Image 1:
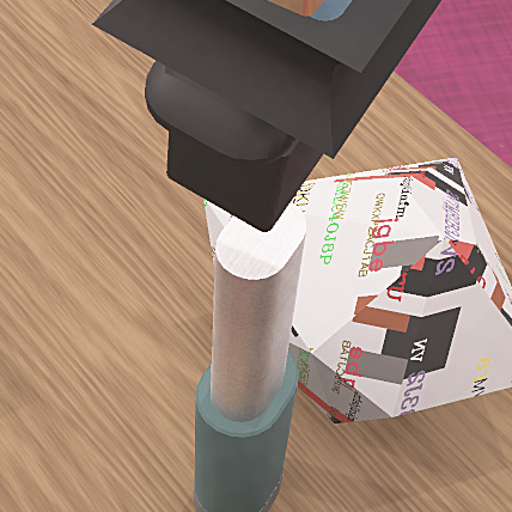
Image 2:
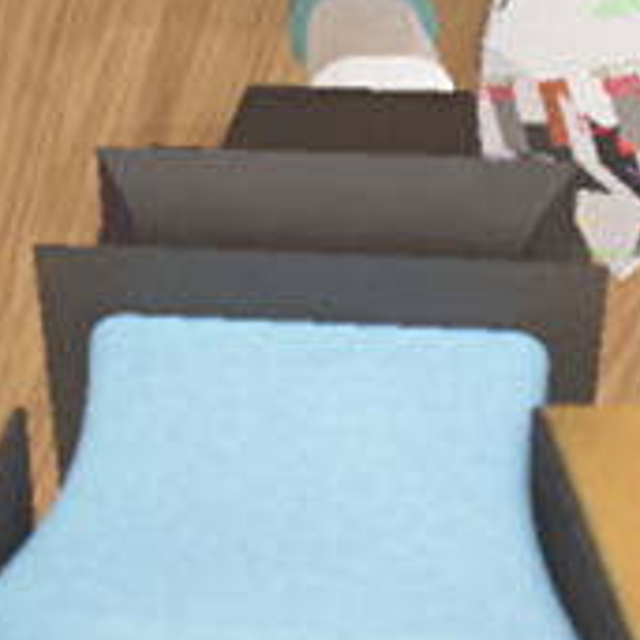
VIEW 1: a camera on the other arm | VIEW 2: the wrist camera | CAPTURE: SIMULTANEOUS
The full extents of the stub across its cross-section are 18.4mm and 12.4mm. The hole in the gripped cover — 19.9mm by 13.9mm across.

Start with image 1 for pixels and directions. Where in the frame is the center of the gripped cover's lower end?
(256, 148)

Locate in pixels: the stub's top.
(261, 236)

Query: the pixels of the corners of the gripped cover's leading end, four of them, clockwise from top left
(247, 67), (346, 121), (267, 236), (162, 176)

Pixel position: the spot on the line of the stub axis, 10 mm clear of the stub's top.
(264, 200)

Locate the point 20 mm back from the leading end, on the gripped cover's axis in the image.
(272, 65)

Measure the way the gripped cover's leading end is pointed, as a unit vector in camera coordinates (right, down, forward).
[-0.08, 0.47, 0.88]

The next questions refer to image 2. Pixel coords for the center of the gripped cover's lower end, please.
(358, 166)

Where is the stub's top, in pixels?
(381, 107)

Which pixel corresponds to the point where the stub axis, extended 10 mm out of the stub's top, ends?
(386, 127)

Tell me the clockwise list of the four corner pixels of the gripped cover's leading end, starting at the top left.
(242, 82), (479, 88), (470, 247), (246, 239)

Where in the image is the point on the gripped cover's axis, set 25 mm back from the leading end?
(342, 284)

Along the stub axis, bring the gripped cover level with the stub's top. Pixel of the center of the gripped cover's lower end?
(349, 105)

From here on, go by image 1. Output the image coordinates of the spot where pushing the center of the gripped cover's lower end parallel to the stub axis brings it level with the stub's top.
(248, 251)

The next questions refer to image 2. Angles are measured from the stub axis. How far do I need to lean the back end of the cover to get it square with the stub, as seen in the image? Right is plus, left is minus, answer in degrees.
5.3°

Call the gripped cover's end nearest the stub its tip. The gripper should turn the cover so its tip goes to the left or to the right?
So the tip goes to the left.

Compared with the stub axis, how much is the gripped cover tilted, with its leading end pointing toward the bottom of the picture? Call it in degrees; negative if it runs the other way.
-6.7

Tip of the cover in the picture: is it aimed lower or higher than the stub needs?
higher
